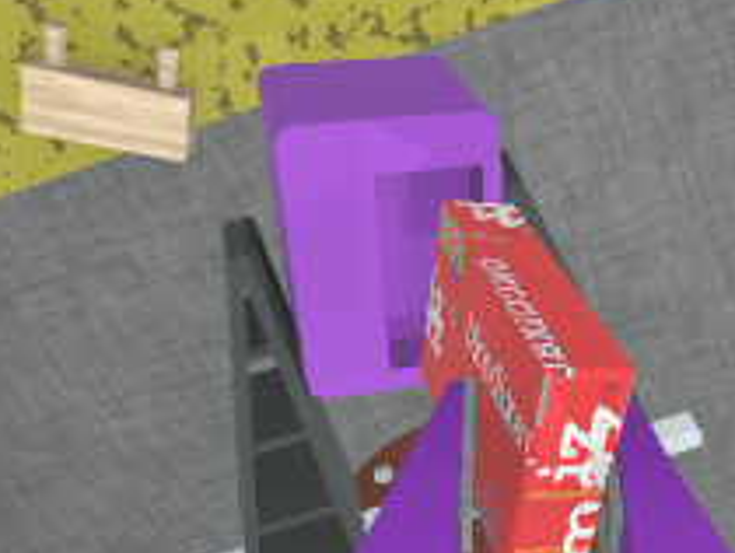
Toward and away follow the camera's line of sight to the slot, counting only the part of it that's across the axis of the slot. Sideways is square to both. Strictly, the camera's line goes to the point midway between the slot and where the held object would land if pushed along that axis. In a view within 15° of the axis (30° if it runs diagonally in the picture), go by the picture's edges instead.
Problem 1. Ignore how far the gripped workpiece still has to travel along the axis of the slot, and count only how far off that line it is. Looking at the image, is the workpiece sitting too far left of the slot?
No
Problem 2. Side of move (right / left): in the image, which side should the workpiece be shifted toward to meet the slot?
Left
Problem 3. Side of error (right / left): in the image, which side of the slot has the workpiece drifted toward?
Right
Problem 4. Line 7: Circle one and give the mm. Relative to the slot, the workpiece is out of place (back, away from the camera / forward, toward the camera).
Forward, toward the camera, 2.8 mm
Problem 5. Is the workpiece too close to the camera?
Yes.
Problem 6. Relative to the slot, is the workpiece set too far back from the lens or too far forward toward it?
Too far forward toward the lens, 2.8 mm.
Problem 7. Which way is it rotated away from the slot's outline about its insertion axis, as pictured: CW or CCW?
CW
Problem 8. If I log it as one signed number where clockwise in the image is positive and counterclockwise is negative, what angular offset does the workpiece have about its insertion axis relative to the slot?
10.3°
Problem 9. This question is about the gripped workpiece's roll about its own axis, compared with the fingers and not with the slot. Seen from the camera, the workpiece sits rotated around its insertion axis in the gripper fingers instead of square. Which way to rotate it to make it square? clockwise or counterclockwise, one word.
counterclockwise
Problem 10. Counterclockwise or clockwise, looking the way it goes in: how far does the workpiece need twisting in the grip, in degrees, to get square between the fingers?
counterclockwise, 8.7 degrees
